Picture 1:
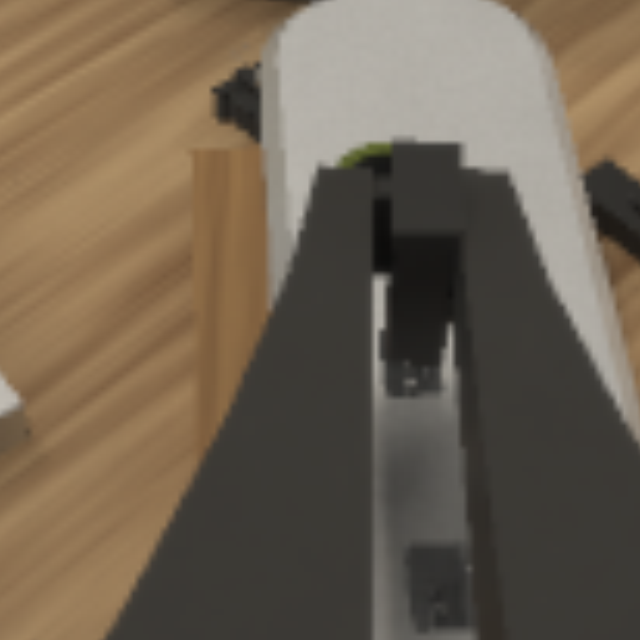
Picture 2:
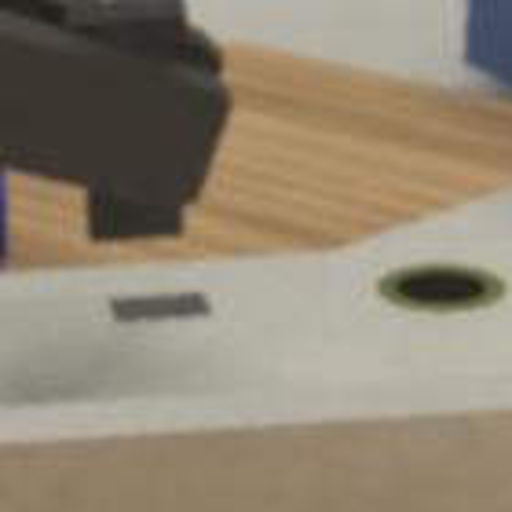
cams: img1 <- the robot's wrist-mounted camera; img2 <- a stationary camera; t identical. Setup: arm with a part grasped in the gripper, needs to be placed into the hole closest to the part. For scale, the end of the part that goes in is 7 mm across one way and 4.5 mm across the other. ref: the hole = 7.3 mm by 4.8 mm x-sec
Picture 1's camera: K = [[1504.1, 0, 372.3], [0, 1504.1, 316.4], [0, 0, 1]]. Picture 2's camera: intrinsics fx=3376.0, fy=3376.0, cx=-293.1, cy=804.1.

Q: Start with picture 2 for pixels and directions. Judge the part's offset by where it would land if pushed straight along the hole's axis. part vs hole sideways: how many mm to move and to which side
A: 1.8 mm, right

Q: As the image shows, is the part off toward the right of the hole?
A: No

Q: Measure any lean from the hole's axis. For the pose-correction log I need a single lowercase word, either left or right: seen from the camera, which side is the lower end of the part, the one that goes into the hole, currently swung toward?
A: right

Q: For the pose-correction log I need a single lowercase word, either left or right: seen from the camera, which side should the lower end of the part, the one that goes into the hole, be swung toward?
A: left
